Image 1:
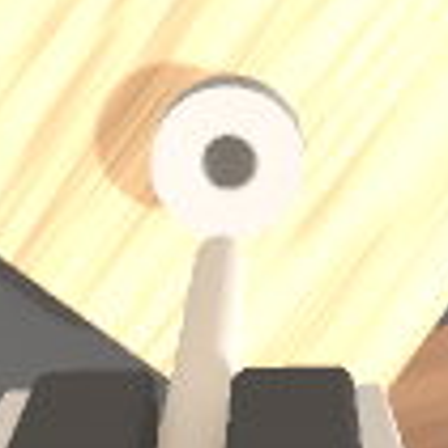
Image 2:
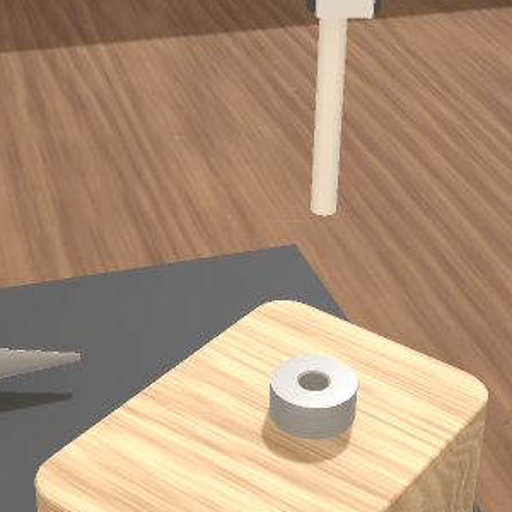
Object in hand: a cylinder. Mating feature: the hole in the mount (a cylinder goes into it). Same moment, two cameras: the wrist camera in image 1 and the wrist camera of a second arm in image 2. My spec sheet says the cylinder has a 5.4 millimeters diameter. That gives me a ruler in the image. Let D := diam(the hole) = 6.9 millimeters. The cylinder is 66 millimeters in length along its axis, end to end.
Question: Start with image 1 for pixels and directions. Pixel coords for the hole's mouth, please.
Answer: (227, 163)
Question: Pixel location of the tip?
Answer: (220, 261)
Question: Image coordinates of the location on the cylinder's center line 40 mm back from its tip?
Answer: (200, 408)
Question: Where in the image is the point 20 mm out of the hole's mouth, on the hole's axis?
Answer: (221, 201)
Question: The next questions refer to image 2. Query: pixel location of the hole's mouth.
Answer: (313, 380)
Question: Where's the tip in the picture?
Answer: (323, 209)
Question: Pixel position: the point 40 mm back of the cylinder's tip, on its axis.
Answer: (333, 28)
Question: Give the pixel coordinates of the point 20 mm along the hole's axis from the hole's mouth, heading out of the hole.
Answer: (317, 306)
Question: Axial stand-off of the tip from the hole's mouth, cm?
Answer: 4.4 cm
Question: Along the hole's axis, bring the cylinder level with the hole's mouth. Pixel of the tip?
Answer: (314, 378)
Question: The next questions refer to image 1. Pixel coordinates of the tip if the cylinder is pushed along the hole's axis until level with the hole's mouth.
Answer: (233, 164)
